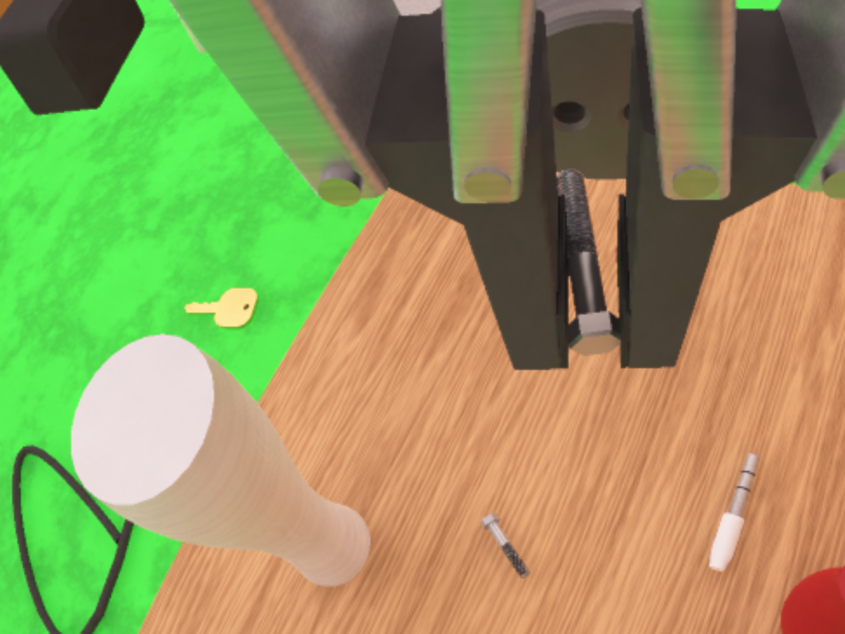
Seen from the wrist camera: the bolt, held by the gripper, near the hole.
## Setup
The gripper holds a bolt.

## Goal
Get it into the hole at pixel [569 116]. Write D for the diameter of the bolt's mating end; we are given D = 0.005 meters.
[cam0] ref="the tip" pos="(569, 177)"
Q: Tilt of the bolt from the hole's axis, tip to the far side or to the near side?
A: near side
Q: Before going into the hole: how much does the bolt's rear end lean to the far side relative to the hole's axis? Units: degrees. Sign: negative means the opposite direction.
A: 3.1
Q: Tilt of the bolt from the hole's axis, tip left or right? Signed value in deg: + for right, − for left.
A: -7.7
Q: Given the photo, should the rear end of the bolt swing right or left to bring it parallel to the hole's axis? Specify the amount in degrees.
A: left, 7.7 deg
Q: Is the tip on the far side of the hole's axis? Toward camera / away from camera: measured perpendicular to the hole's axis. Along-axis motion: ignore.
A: yes
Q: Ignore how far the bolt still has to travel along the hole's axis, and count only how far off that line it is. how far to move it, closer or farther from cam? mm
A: closer, 6 mm
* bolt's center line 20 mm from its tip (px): (586, 279)
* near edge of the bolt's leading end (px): (569, 168)
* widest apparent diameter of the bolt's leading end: 28 px
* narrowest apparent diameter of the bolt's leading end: 17 px
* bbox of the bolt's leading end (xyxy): [555, 168, 583, 186]
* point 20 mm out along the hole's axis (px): (568, 208)
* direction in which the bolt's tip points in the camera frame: [-0.14, -0.86, 0.48]
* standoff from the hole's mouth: 9 mm
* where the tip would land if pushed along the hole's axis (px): (569, 140)
